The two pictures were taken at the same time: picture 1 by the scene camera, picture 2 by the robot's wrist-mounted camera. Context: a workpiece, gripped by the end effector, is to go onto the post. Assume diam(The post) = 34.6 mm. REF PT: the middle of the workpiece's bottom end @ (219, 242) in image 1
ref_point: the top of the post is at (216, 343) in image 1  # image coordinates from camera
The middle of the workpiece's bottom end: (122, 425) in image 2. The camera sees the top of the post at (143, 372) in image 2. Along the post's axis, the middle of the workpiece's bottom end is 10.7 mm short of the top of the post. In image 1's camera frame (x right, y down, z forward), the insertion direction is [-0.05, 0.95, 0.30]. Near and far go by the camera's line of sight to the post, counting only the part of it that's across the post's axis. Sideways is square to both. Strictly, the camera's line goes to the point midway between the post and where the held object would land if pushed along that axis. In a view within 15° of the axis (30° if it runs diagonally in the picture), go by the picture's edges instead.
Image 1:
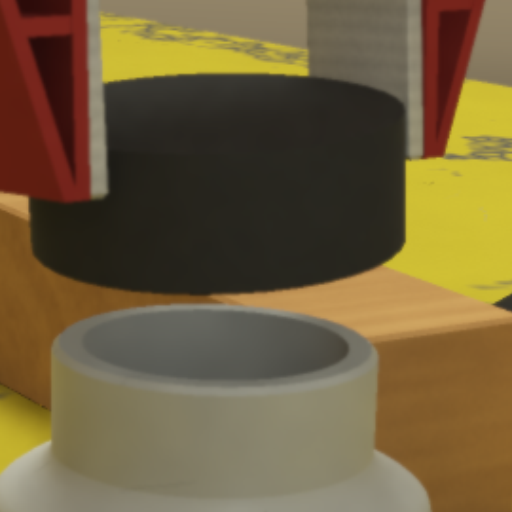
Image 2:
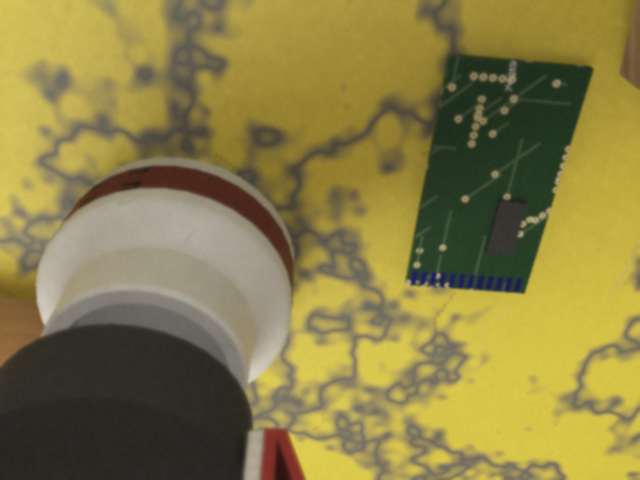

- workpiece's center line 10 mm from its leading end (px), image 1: (216, 149)
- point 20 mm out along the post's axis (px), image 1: (221, 156)
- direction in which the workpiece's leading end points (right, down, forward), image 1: [0.00, 0.94, 0.35]
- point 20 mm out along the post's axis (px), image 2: (109, 472)
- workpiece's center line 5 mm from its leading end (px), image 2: (116, 451)
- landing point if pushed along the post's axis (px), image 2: (139, 376)
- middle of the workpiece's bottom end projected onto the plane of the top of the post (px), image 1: (217, 340)

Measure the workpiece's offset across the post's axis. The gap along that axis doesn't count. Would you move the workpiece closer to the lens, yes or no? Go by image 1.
Yes

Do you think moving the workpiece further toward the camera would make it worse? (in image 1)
No

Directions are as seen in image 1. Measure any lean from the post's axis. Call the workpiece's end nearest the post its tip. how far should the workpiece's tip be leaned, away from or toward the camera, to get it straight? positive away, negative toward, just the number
-2.6°

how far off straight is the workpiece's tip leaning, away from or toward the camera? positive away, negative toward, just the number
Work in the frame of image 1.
+2.6°
